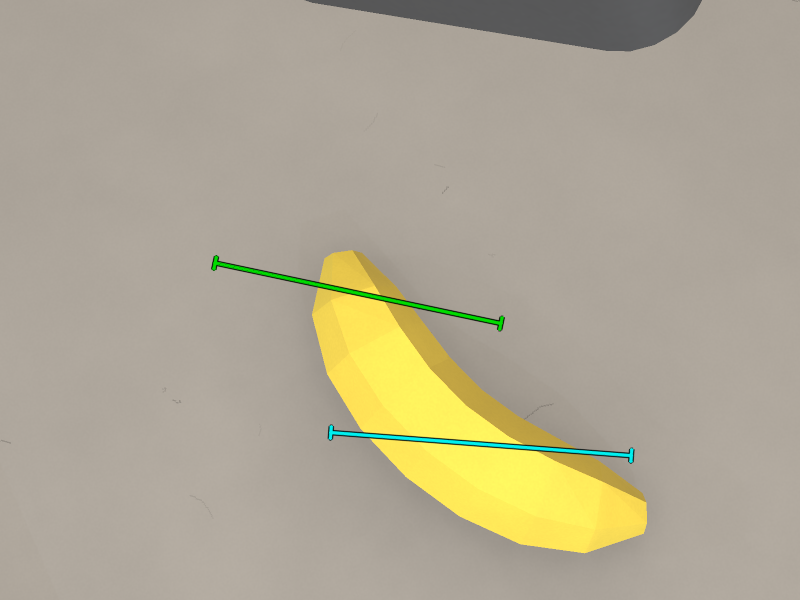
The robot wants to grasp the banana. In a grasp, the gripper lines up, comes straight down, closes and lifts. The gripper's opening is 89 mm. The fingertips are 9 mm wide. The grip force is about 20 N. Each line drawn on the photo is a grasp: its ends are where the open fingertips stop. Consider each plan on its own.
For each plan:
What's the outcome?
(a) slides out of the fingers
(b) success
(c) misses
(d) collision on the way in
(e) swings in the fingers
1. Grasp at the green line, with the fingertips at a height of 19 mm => a
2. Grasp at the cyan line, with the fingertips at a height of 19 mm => a
